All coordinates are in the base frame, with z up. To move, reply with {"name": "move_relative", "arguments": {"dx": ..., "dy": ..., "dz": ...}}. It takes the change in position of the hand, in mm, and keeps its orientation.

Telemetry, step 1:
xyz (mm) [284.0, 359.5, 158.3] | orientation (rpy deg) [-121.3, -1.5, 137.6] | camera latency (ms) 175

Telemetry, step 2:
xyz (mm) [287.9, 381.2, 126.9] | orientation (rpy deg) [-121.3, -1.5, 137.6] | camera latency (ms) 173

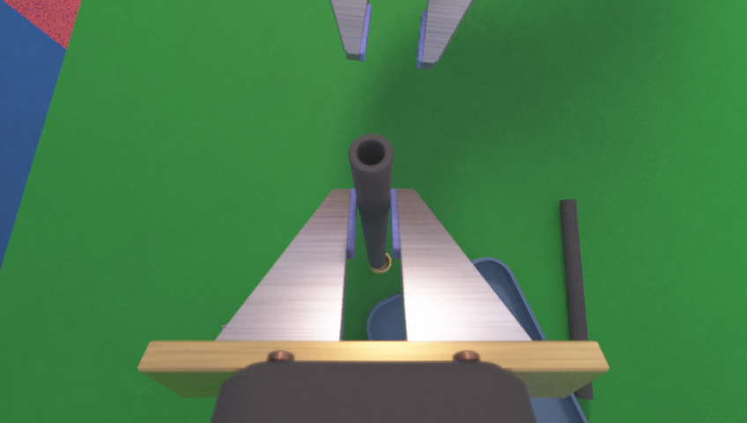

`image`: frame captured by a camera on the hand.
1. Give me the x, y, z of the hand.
[287.9, 381.2, 126.9]
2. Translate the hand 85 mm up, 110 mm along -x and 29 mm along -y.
{"name": "move_relative", "arguments": {"dx": -110.0, "dy": -29.0, "dz": 85.0}}
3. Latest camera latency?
173 ms
